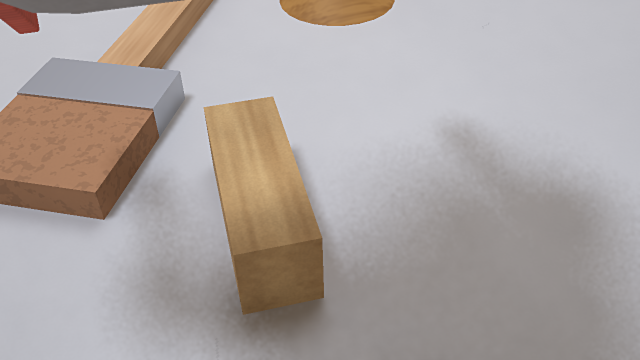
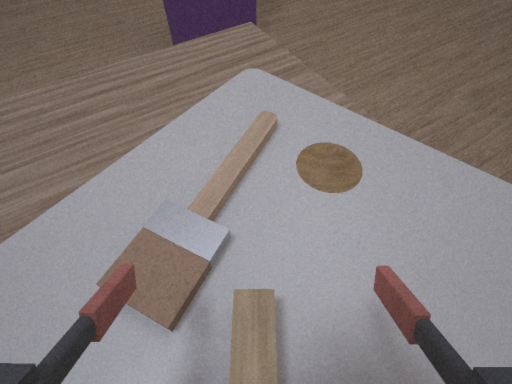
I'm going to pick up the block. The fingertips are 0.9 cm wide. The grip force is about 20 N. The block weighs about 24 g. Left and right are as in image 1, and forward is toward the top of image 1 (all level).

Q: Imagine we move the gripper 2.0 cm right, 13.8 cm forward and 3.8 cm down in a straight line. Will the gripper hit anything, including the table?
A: No.
